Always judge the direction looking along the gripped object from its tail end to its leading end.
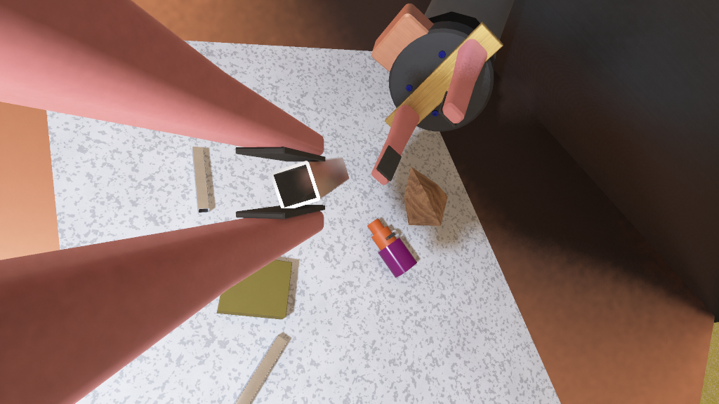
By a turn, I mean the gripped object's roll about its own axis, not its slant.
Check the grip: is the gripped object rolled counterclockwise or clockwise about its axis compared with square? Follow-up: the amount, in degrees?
Counterclockwise, 17°
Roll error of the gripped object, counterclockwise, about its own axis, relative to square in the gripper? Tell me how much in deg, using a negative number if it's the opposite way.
17
